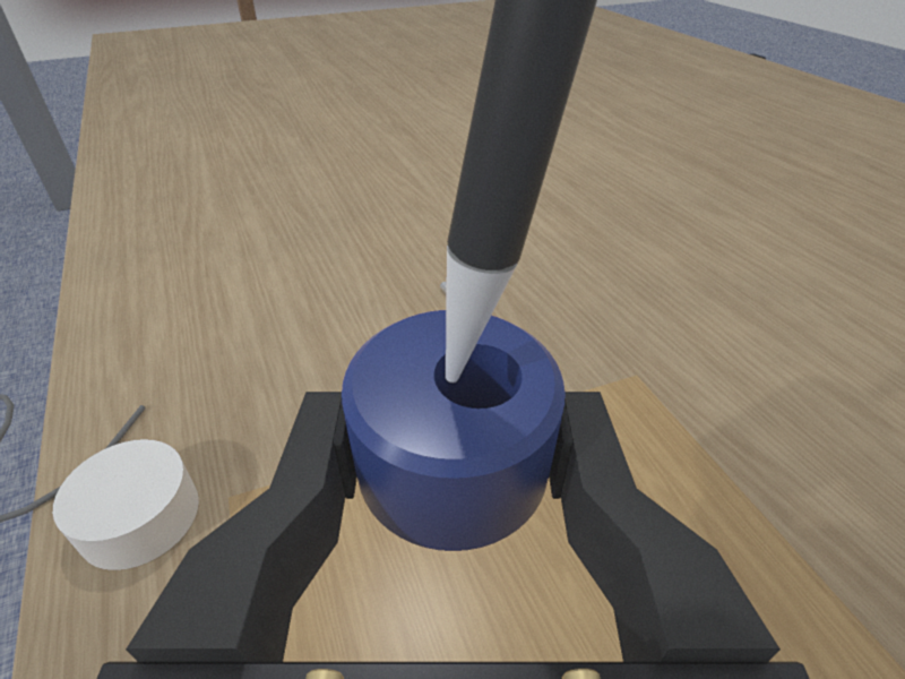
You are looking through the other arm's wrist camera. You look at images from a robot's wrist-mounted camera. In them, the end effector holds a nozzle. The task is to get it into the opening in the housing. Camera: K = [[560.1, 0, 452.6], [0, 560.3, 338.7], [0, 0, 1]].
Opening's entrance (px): (477, 374)
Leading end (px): (451, 377)
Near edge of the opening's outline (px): (477, 408)
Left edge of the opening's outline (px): (433, 373)
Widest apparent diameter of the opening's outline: 88 px
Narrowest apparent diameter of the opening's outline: 64 px
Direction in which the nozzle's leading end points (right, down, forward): [-0.18, 0.76, 0.62]
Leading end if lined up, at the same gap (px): (478, 367)
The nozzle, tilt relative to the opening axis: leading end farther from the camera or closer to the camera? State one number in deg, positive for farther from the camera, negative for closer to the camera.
-5
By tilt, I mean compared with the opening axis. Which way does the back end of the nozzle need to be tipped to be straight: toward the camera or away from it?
The back end needs to be tipped toward the camera.
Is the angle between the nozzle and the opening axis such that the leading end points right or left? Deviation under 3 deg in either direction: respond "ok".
Left
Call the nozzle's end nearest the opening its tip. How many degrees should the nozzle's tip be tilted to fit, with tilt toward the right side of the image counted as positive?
10°
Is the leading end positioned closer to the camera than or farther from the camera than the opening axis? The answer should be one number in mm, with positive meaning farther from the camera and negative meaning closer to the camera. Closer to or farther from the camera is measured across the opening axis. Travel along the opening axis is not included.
-3
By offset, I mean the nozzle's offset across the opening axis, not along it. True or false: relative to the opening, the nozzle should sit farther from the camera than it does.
True
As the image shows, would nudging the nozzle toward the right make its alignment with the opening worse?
No
